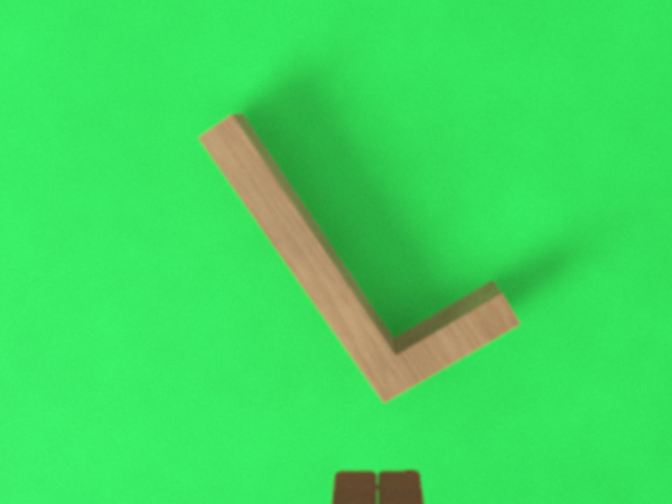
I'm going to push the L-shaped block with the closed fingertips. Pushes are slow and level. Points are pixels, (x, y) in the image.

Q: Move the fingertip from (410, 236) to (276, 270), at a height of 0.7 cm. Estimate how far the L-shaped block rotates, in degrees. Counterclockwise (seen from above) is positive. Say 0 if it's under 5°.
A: 17
